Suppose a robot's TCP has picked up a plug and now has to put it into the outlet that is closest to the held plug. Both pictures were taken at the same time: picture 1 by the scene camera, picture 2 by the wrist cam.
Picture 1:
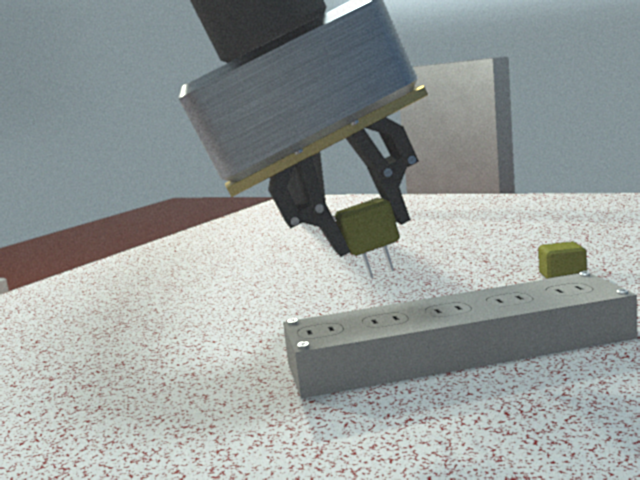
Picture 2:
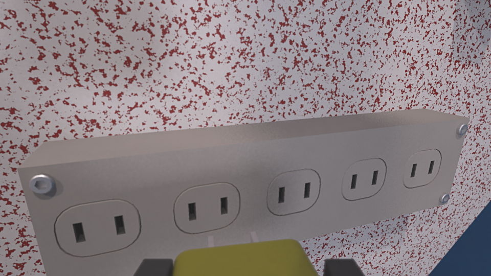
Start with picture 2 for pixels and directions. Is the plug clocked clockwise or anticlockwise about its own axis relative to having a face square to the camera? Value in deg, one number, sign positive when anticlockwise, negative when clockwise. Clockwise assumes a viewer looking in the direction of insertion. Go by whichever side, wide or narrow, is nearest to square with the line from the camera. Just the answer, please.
-8.2
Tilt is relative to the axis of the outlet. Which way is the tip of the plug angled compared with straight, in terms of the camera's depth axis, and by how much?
Away from the camera, 7.9°
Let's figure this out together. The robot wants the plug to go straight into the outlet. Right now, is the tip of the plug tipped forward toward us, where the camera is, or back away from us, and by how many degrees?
Back away from us, 7.9 degrees.
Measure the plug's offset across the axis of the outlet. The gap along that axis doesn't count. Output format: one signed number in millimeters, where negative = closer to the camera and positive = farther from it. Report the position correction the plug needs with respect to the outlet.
3.0
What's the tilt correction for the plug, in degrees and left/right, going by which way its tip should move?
8.8° left
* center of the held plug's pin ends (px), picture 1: (381, 274)
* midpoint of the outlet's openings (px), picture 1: (385, 319)
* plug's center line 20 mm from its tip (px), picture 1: (371, 241)
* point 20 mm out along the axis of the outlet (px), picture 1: (382, 286)
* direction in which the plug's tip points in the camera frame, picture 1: [0.30, 0.94, 0.17]
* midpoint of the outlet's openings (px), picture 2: (208, 208)
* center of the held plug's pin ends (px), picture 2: (231, 242)
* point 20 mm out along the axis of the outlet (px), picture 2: (222, 240)
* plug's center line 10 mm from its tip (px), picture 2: (236, 264)
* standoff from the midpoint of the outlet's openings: 26.6 mm
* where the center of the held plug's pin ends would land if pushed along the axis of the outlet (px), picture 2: (211, 199)
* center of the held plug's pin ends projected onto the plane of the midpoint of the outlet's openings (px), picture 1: (385, 317)
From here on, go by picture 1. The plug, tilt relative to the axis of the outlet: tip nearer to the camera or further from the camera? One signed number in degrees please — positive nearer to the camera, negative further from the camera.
1.9
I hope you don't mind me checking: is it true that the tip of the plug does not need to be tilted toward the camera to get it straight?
Yes
